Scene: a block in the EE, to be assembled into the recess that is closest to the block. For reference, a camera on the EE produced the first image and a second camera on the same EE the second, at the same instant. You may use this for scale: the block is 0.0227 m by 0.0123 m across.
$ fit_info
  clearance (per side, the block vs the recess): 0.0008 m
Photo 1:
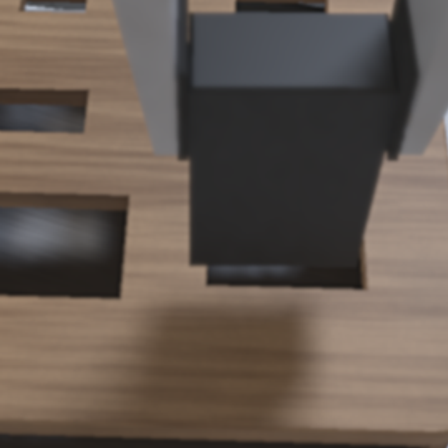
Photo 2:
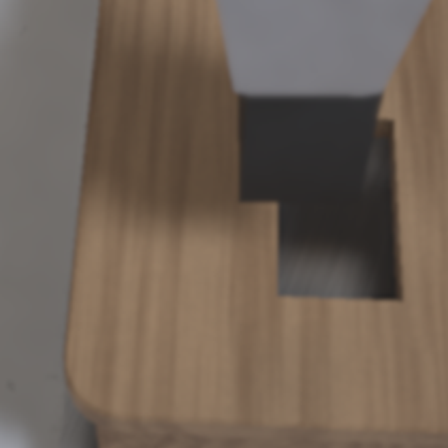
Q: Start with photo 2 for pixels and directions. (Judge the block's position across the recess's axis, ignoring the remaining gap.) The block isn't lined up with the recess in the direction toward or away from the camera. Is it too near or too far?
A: Too far

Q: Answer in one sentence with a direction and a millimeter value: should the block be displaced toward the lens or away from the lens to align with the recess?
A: It should be displaced 2 mm toward the lens.

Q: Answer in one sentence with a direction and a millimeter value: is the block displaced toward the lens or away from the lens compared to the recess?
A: It is displaced 2 mm away from the lens.

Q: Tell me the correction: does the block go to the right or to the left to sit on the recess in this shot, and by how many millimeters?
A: To the right, 6 millimeters

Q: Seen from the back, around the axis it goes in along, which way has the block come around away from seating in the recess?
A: Counterclockwise

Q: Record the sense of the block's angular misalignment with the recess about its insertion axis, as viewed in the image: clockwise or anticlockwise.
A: anticlockwise
